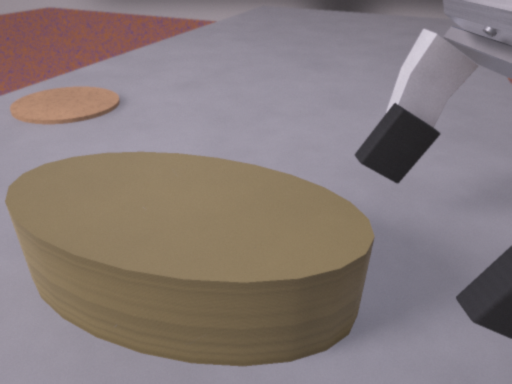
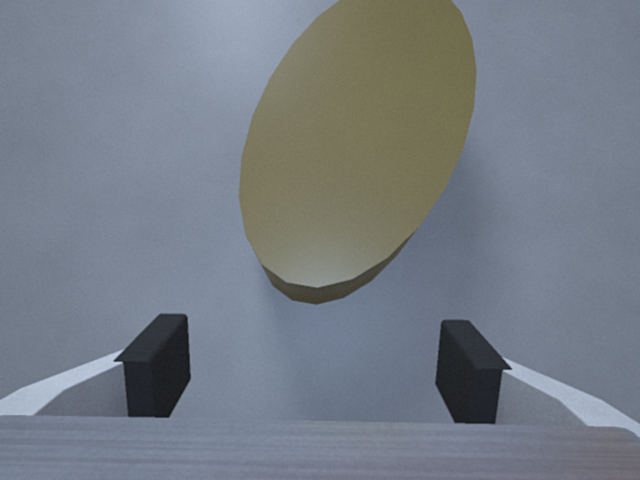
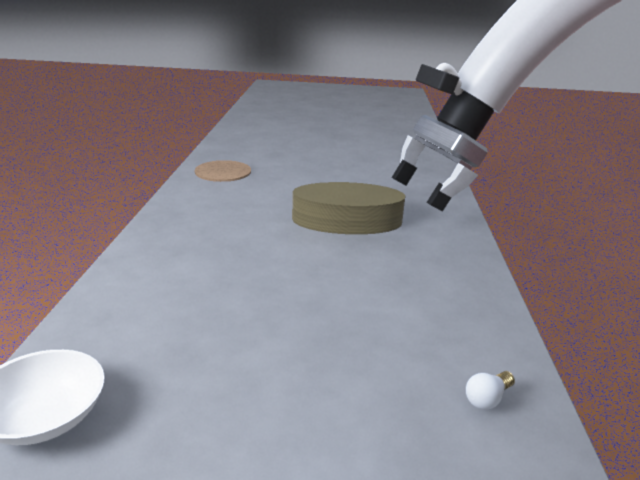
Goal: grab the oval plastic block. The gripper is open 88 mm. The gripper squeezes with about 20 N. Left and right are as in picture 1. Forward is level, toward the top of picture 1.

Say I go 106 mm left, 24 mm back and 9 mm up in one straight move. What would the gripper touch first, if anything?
The oval plastic block
